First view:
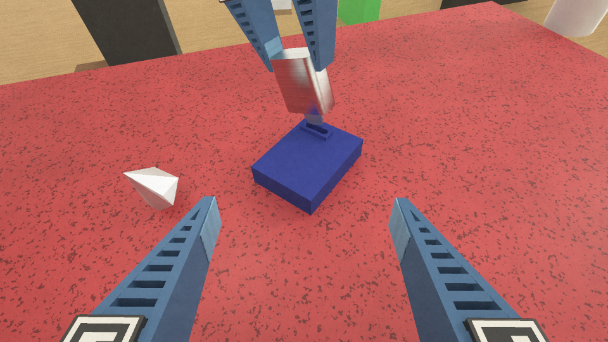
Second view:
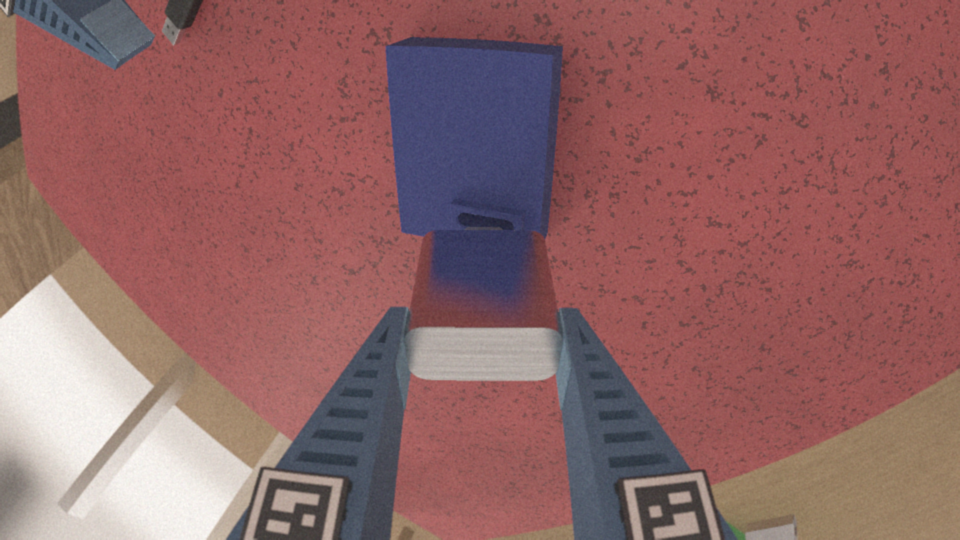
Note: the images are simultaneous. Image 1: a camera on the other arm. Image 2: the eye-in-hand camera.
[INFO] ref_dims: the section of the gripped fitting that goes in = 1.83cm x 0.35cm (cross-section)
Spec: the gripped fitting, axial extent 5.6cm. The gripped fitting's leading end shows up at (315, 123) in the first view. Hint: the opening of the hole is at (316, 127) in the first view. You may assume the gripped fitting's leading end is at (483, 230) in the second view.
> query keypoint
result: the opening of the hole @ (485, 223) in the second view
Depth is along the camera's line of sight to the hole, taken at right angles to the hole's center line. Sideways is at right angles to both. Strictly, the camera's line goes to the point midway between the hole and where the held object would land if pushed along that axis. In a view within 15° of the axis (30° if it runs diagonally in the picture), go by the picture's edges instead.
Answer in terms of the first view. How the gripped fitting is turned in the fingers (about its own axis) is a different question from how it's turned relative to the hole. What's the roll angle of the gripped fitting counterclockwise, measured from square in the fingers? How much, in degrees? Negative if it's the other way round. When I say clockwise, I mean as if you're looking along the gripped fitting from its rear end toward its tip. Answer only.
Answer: 0
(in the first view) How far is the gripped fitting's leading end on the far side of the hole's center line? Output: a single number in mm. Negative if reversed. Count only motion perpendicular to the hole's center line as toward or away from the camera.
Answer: +1
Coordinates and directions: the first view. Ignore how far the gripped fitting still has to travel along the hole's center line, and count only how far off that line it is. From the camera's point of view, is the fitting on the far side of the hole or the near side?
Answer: The far side
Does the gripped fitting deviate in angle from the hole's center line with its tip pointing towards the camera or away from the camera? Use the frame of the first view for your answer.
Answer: Towards
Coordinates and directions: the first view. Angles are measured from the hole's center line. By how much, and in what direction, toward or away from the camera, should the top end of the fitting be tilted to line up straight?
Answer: 11° toward the camera
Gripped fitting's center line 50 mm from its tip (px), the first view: (297, 61)
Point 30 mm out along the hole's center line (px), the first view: (316, 95)
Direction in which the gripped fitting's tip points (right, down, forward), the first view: [0.28, 0.75, 0.59]
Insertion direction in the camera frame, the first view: [0.03, 0.65, 0.76]
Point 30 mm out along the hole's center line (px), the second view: (452, 274)
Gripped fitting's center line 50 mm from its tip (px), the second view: (483, 337)
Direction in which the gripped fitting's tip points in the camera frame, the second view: [0.01, -0.61, 0.79]
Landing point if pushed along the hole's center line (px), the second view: (487, 224)
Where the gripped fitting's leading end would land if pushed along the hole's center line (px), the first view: (315, 127)
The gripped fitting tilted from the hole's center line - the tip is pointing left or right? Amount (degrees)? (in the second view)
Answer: Left, 16 degrees
